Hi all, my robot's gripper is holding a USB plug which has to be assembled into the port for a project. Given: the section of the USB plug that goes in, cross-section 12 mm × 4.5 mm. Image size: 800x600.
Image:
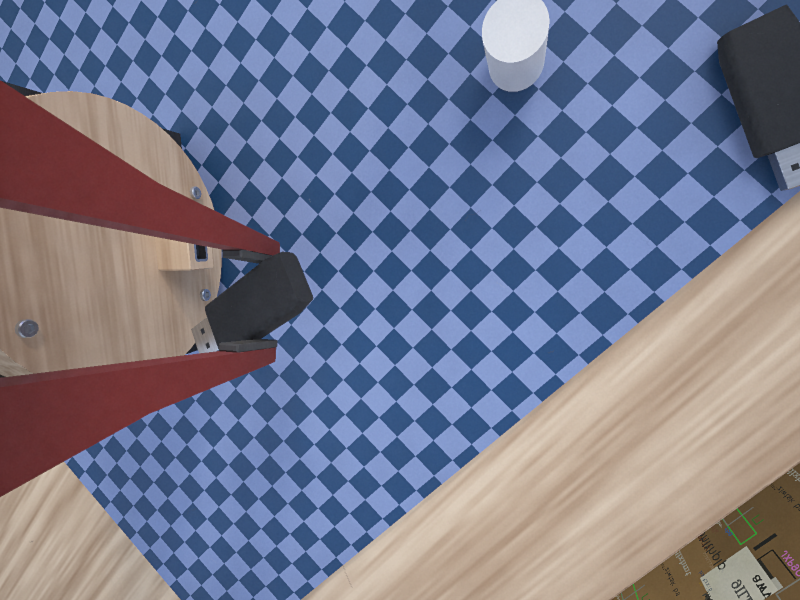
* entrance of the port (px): (200, 242)
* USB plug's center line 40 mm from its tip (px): (275, 291)
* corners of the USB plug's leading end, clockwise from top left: (190, 329), (202, 327), (213, 359), (201, 361)
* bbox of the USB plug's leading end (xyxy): [190, 327, 213, 361]
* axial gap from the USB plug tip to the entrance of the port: 8.0 mm
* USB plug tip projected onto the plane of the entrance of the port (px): (182, 343)

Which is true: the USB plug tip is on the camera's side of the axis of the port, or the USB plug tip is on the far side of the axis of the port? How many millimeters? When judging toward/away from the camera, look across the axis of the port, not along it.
camera's side, 8.7 mm

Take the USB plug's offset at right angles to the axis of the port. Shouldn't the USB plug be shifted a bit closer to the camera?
No

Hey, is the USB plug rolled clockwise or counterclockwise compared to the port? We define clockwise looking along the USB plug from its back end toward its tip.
clockwise

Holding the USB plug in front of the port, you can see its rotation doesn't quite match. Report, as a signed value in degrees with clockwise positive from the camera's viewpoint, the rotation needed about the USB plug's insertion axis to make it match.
-9.6 degrees

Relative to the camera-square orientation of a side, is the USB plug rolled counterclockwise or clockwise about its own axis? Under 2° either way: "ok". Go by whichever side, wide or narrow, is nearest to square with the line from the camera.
clockwise

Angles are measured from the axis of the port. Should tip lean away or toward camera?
toward

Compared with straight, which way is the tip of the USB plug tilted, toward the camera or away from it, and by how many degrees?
Away from the camera, 14.5°

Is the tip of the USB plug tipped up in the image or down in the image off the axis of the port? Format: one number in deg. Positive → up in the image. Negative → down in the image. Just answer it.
-27.3

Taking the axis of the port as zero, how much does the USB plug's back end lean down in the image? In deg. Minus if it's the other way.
-27.3

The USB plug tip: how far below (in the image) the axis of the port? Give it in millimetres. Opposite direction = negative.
36.3
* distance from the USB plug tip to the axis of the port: 37.3 mm
